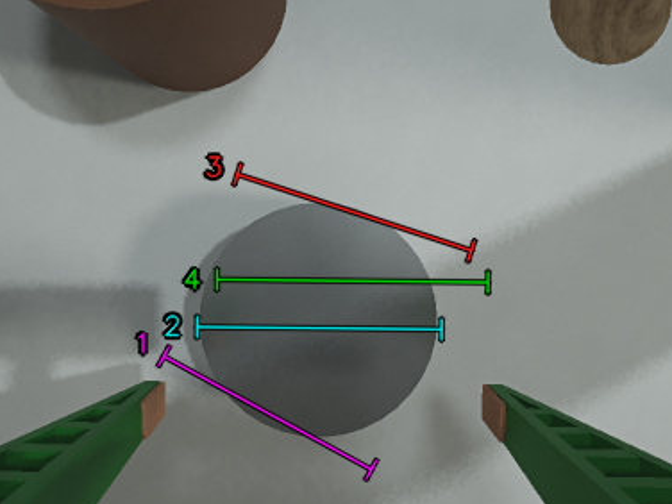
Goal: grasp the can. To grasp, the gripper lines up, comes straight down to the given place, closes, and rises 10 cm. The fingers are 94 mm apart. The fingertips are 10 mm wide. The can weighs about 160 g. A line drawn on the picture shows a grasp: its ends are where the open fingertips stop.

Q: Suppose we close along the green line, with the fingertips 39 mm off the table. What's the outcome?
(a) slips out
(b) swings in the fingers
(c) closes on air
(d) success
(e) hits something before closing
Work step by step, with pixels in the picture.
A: Open fingertips: (217, 279) and (487, 282)
Way in: clear.
Between the pads: nothing. They close 4 mm short of it.
Answer: c
